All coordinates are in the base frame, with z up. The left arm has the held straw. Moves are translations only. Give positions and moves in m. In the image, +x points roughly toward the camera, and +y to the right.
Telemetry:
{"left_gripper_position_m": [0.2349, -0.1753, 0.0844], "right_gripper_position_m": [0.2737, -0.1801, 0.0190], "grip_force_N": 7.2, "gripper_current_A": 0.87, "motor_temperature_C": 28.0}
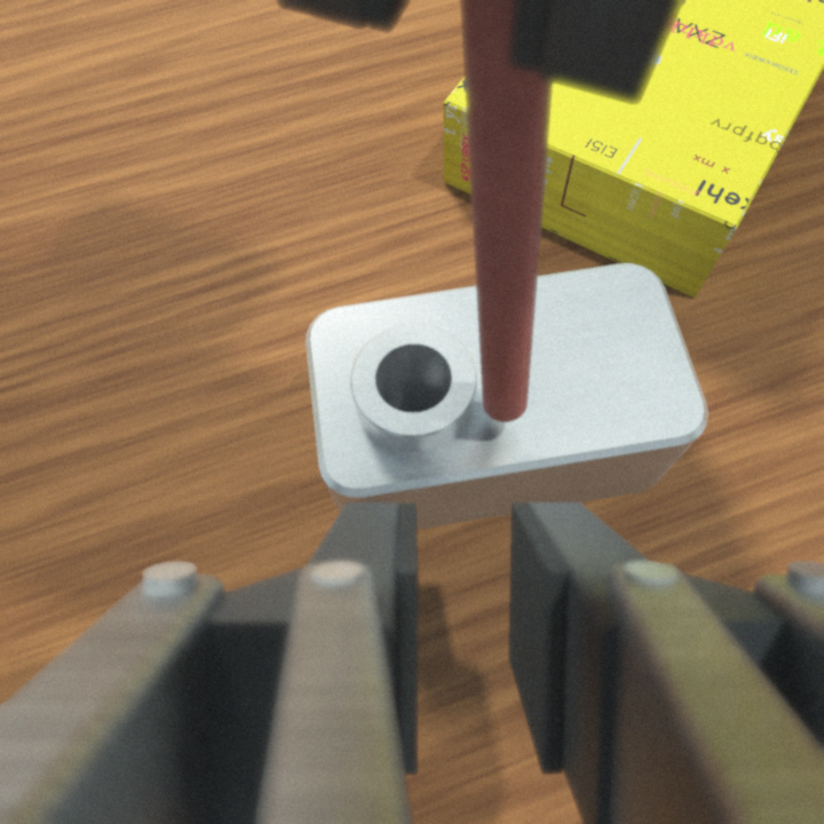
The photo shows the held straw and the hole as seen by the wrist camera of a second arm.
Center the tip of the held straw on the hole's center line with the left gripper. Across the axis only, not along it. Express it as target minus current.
[-0.0072, -0.0166, 0.0000]

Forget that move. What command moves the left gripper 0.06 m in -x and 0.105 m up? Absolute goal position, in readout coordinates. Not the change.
[0.1749, -0.1753, 0.1894]
